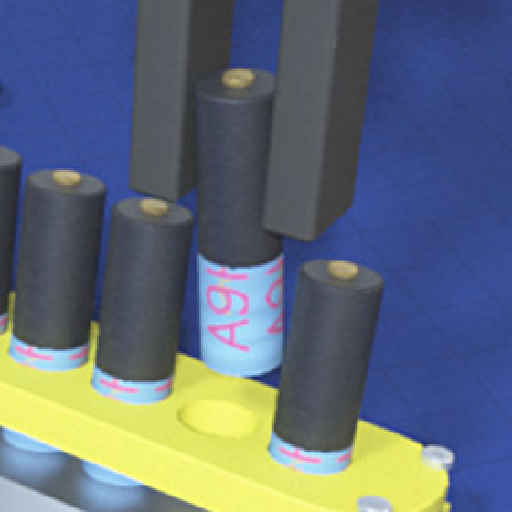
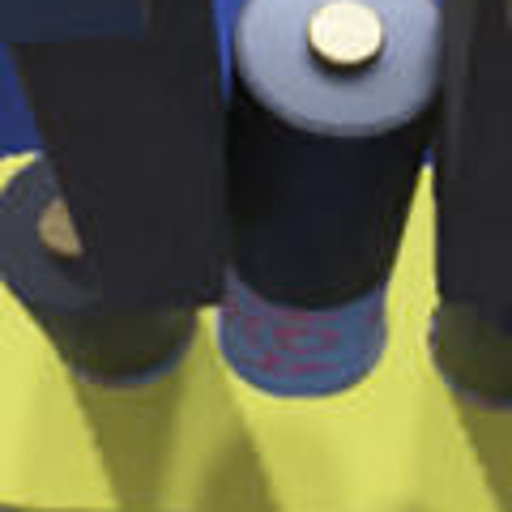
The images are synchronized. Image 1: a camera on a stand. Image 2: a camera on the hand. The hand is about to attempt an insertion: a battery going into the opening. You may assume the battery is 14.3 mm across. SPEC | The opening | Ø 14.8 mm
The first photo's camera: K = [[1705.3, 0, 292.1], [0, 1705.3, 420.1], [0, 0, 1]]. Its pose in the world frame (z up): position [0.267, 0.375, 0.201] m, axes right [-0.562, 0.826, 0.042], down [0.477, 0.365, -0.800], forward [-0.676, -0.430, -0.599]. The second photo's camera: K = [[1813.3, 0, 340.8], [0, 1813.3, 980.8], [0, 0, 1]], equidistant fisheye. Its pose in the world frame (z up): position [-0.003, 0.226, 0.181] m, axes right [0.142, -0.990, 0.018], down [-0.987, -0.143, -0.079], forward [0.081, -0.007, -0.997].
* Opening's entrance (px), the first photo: (218, 419)
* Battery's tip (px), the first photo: (242, 356)
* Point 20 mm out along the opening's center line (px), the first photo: (234, 314)
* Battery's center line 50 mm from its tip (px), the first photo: (238, 82)
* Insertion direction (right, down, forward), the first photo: [-0.16, 0.89, 0.42]
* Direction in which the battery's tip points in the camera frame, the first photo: [0.00, 0.84, 0.54]
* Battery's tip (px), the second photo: (294, 327)
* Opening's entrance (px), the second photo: (313, 324)
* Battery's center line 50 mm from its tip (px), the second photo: (344, 41)
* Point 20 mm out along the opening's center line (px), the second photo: (310, 276)
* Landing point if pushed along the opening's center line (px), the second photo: (297, 352)
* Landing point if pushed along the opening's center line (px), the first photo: (233, 416)

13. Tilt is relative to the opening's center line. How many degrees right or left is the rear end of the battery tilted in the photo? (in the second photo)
5° right.

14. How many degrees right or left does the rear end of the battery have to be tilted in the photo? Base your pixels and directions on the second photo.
5° left.

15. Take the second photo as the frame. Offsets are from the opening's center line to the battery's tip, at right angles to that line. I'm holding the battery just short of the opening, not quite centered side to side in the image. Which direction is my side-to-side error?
Leftward.

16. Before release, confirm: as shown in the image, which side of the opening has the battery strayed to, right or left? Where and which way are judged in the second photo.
Left

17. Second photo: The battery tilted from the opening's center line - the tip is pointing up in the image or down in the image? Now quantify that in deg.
Down, 10 deg

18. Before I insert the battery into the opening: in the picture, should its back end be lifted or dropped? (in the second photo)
Dropped

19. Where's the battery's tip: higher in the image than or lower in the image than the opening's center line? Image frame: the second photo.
Lower

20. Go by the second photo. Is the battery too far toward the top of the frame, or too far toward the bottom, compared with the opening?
Too far toward the bottom
